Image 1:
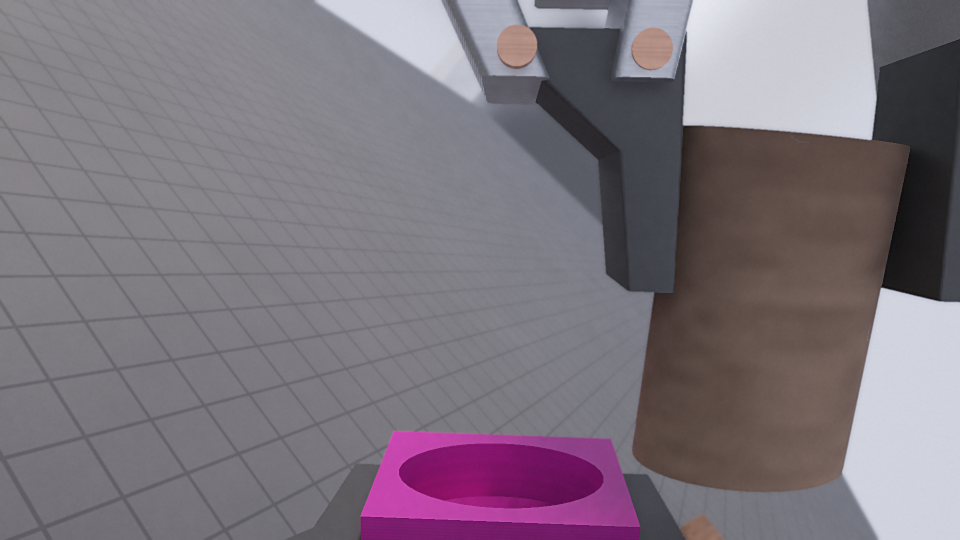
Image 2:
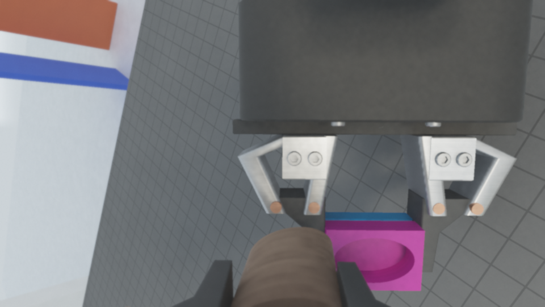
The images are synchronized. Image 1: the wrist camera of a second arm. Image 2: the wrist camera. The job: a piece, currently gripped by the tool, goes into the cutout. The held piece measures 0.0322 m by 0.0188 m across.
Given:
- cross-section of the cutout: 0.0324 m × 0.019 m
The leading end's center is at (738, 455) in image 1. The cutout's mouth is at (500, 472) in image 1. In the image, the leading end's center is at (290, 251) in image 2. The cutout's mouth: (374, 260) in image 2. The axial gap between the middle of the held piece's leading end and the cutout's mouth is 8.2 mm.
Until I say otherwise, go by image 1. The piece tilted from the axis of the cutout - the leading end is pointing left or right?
Left
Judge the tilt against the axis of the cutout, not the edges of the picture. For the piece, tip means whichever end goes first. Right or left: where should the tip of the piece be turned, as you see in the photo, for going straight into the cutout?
right
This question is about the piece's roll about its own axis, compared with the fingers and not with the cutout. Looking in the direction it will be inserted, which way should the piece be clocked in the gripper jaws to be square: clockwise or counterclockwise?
Clockwise
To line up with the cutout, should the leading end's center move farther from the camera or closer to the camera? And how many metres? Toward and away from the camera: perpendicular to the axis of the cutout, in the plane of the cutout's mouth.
Farther, 0.0005 m
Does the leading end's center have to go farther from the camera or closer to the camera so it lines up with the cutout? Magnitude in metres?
Farther, 0.0005 m
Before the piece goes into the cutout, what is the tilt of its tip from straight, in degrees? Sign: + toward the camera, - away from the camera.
+2°
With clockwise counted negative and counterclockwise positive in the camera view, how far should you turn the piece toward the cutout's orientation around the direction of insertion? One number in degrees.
-16°
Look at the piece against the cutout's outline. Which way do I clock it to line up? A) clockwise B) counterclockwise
A
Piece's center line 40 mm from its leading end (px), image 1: (787, 174)
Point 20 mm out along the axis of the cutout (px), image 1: (504, 352)
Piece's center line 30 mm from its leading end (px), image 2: (285, 299)
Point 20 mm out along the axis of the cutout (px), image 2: (388, 287)
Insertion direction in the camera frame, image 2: [0.02, -0.15, 0.99]
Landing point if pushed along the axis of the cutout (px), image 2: (289, 242)
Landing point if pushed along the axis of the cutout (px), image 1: (732, 507)
